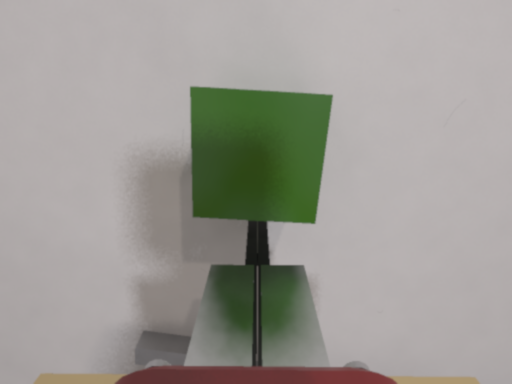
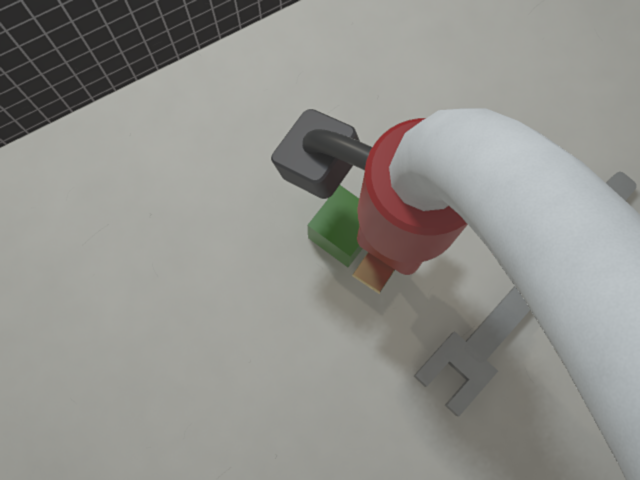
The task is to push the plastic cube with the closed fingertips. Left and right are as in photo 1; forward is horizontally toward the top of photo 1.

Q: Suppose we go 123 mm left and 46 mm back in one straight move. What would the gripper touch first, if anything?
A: Nothing
